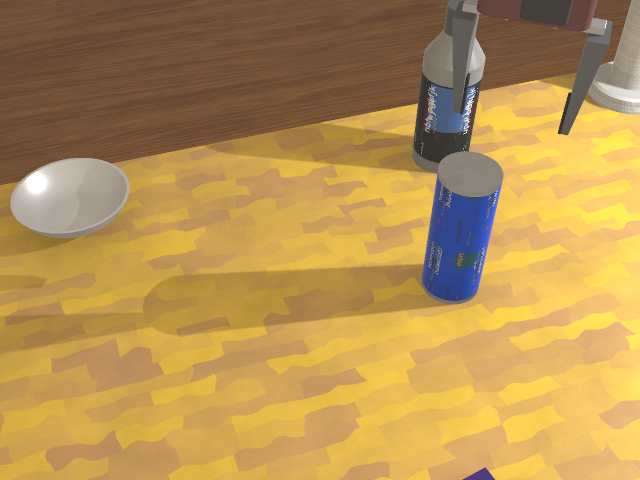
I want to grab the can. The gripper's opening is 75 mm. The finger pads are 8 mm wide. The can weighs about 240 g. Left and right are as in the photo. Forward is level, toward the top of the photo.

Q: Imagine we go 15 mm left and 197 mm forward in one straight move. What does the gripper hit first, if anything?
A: Nothing
